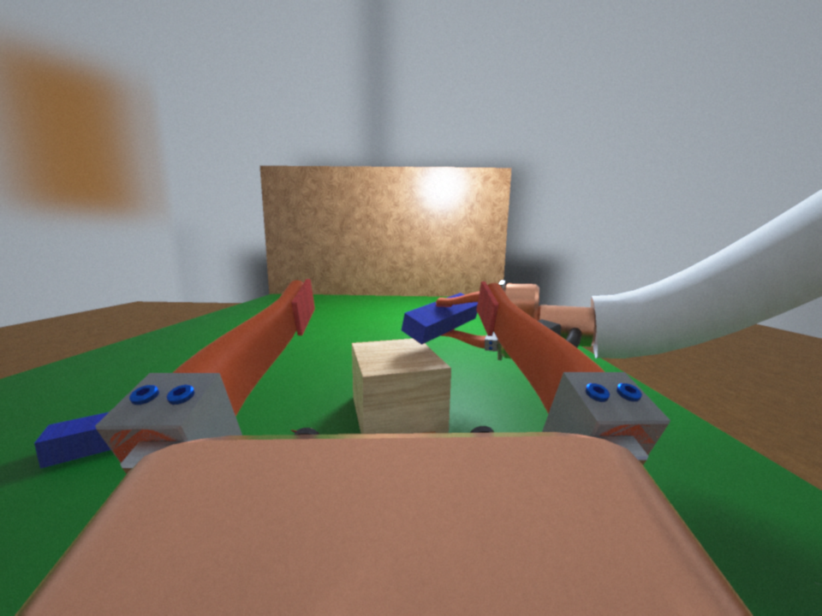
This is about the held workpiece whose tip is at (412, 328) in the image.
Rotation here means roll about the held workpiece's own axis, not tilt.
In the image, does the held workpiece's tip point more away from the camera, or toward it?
Toward
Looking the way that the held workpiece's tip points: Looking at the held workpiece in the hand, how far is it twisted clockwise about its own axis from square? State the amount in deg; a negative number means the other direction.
-19.1
